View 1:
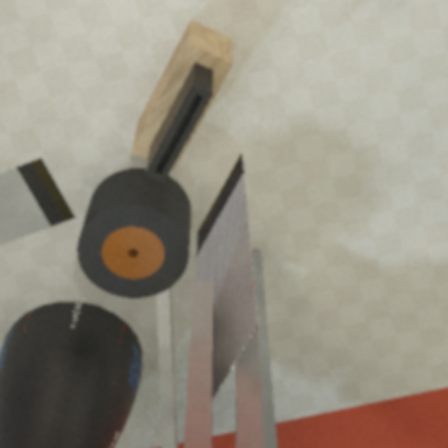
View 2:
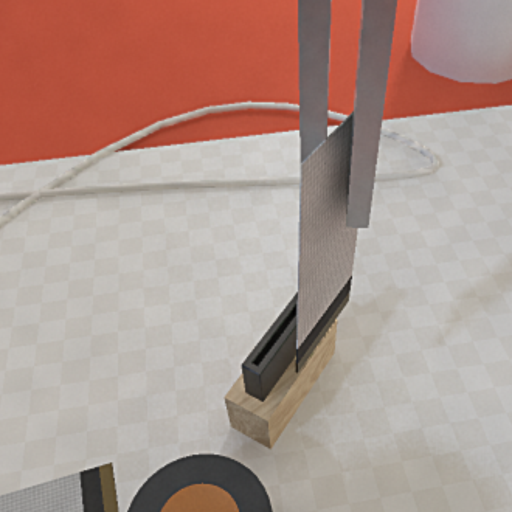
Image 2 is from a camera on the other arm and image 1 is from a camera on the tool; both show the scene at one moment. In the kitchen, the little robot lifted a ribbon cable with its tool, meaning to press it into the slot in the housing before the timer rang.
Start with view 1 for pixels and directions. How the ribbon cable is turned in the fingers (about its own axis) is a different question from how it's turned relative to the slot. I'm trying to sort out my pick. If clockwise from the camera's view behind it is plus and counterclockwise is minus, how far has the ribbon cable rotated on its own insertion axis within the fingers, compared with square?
26°
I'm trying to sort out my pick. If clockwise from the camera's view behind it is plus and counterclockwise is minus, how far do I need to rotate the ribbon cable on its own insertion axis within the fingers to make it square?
-26°
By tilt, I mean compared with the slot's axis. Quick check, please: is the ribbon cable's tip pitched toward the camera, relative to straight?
No
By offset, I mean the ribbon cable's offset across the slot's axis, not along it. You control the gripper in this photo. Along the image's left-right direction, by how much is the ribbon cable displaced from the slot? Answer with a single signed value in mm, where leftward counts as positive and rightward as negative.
-13 mm
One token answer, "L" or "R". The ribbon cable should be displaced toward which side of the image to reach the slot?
L
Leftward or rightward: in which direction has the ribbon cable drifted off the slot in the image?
Rightward
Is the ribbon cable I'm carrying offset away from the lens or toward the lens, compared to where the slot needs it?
It's offset away from the lens.
